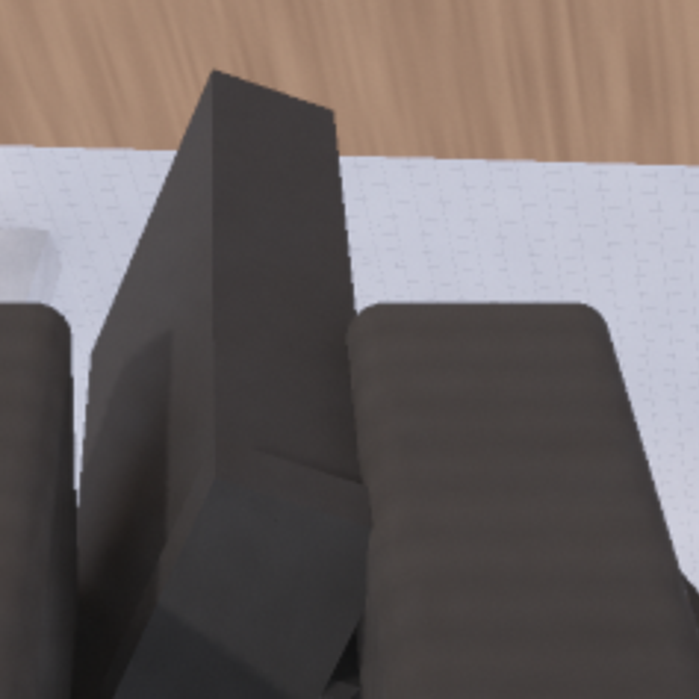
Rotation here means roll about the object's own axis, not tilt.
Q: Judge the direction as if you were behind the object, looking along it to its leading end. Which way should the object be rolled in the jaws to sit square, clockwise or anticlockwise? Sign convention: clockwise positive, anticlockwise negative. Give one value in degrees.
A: -21.0
